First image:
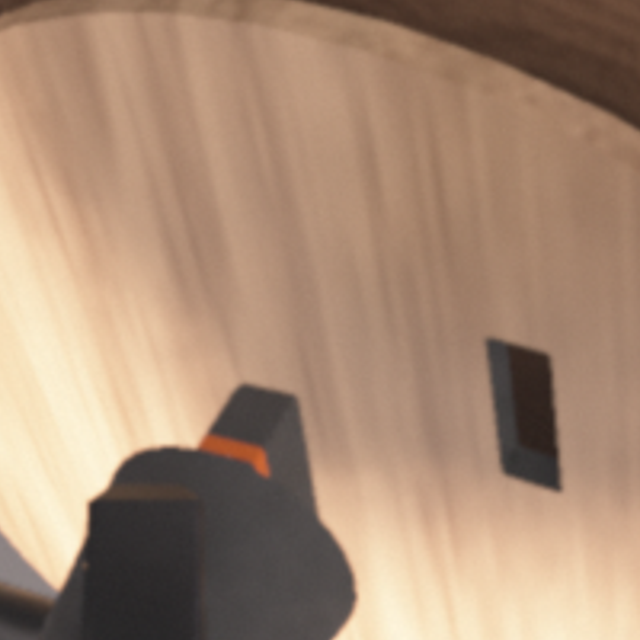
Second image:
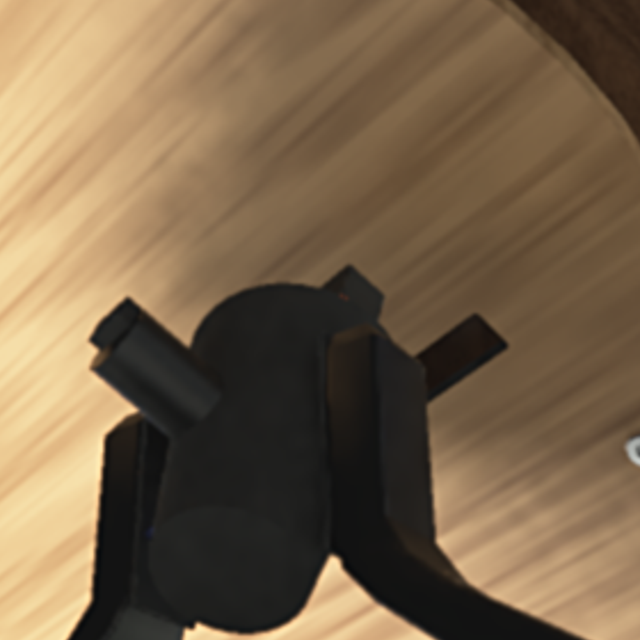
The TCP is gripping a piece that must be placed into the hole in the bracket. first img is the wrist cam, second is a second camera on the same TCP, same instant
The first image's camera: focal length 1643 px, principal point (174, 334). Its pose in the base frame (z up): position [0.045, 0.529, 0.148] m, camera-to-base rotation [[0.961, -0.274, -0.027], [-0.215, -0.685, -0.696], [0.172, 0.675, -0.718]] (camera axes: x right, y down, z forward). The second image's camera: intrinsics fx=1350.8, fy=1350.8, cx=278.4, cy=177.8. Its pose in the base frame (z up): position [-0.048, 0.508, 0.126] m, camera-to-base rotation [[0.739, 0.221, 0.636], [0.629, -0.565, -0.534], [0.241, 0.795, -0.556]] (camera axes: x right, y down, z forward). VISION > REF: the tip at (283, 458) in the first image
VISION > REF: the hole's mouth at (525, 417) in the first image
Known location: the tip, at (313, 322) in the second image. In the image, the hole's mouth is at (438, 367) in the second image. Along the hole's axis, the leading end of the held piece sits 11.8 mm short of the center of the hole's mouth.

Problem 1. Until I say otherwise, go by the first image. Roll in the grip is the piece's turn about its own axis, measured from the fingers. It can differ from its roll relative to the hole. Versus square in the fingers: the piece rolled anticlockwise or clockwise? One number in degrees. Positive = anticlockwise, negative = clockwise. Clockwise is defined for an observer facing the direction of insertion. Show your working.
Across its tip, its midline runs from (255, 452) to (310, 465)
Square in the fingers, that would run from (255, 447) to (310, 470)
So it's rolled about 14° anticlockwise
So: 14
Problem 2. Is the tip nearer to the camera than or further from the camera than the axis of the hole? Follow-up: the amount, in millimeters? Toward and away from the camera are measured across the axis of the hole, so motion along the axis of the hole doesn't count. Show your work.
The first image: tip at (283, 458), hole at (525, 417)
The second image: tip at (313, 322), hole at (438, 367)
Let g be the gap along the axis, d the offset away from the first image's camera, and s the offset to the right in the first image
s ≈ -14.5 mm
In the first image it looks 12.6 mm out along the axis: 0.82 g + 0.57 d + 0.04 s = 12.6
In the second image it looks -13.5 mm across the axis (right is positive): -0.8 d + 0.6 s = -13.5
Solving: g = 11.9 mm, d = 6.0 mm
So: Further, 6.0 mm
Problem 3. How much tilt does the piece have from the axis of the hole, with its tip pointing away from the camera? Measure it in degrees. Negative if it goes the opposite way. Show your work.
If it were straight, the piece would be seen about 61° from end-on
It's seen about 54° from end-on
Its rear end leans 61 - 54 = 7° nearer to the camera, so its tip points further from the camera
So: 7
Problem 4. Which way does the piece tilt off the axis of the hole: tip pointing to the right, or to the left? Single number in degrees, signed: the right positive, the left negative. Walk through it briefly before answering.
Tip at (283, 458)
10 mm back along its center line: (228, 549)
If it were straight, that would be at (219, 551)
The difference has a component of 7.1 px to the right
At about 12.95 px/mm, that's 7.1 / 12.95 = 0.5 mm
Its rear end leans asin(0.5 / 10) = 3° that way, so its tip points to the left
So: -3
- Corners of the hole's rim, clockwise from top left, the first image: (484, 335), (551, 353), (563, 494), (501, 474)
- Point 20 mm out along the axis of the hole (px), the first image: (412, 609)
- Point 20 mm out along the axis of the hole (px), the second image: (393, 478)
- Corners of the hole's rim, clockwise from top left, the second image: (369, 387), (475, 311), (511, 346), (403, 421)
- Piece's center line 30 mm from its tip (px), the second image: (247, 518)
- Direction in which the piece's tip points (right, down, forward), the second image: [0.21, -0.46, 0.86]
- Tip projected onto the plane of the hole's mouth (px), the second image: (346, 265)
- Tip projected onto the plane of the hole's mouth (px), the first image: (351, 357)
